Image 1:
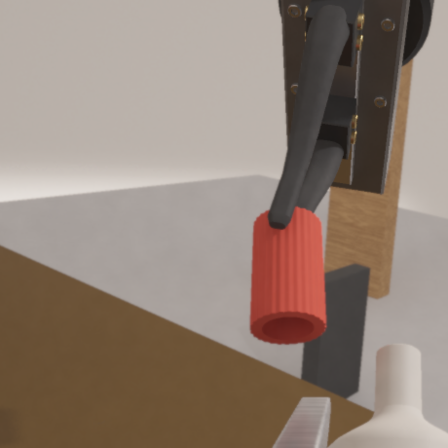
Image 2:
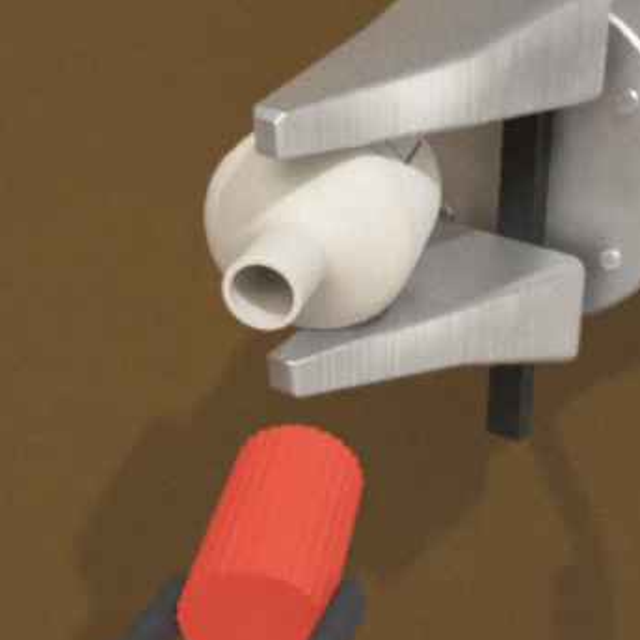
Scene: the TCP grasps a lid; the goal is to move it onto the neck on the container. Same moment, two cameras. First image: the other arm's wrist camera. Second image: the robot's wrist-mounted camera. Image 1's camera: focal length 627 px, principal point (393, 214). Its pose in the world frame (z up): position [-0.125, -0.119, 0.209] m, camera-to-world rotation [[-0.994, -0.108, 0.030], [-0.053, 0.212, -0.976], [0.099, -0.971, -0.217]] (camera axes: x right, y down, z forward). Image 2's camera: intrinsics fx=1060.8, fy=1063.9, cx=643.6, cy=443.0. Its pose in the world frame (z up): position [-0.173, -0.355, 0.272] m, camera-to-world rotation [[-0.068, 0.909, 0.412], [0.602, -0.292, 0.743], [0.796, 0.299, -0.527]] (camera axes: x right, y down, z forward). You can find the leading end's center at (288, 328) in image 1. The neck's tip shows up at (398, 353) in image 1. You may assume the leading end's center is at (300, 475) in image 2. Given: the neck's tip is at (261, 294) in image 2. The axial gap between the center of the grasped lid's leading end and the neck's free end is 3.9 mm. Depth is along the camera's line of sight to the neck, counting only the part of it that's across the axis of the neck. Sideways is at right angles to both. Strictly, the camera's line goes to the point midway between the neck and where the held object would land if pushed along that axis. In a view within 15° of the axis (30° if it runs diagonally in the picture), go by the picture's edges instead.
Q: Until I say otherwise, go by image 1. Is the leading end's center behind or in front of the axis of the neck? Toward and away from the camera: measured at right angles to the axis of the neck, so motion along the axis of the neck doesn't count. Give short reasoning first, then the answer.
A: Image 1: leading end at (288, 328), neck at (398, 353)
Image 2: leading end at (300, 475), neck at (261, 294)
Let g be the gap along the axis, d the offset away from image 1's camera, and s the offset to the right in image 1
s ≈ -28.2 mm
In image 1 it looks 5.9 mm out along the axis: 0.89 g - 0.44 d - 0.04 s = 5.9
In image 2 it looks 18.9 mm out along the axis: 0.47 g + 0.58 d - 0.66 s = 18.9
Solving: g = 4.0 mm, d = -2.7 mm
Answer: in front

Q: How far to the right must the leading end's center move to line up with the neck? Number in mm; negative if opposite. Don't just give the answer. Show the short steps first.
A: Leading end at (288, 328), neck at (398, 353)
Gap along the axis ≈ 3.9 mm
Pushed straight on, it lands at (286, 342)
Its miss has a component of 112.6 px to the left
Scale that way ≈ 3.99 px/mm
Offset = 112.6 / 3.99 = 28.2 mm
Answer: 28.2

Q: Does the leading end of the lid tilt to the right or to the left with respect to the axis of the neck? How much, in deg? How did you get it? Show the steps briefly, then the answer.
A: Leading end at (288, 328)
30 mm back along its center line: (287, 230)
If it were straight, that would be at (300, 234)
The difference has a component of 12.7 px to the left
At about 3.59 px/mm, that's 12.7 / 3.59 = 3.5 mm
Its back end leans asin(3.5 / 30) = 7° that way, so its leading end points to the right
Answer: right, 7 deg

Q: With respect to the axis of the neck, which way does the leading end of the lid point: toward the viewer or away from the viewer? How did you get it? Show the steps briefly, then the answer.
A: Leading end at (288, 328)
30 mm back along its center line: (287, 230)
If it were straight, that would be at (300, 234)
The difference has a component of 2.9 px toward the viewer
At about 2.15 px/mm, that's 2.9 / 2.15 = 1.3 mm
Its back end leans asin(1.3 / 30) = 2° that way, so its leading end points away from the viewer
Answer: away
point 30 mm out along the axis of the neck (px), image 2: (188, 387)
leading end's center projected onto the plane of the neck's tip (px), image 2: (306, 462)

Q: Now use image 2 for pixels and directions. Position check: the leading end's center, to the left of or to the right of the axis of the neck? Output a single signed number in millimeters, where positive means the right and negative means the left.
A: 18.3
